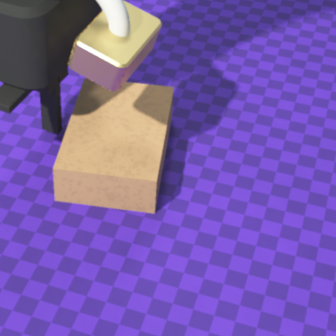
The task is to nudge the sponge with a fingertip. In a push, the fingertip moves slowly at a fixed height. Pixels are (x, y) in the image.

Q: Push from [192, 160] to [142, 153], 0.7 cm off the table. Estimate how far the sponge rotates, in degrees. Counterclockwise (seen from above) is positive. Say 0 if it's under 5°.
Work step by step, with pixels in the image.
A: In the image, it goes mostly left.
The center of mass is at [117, 141]. Projected to the push's height, it's at [117, 149].
The push's line passes through the center of mass.
Pushing left, through the center of mass, slides it with almost no turn.
Answer: 0
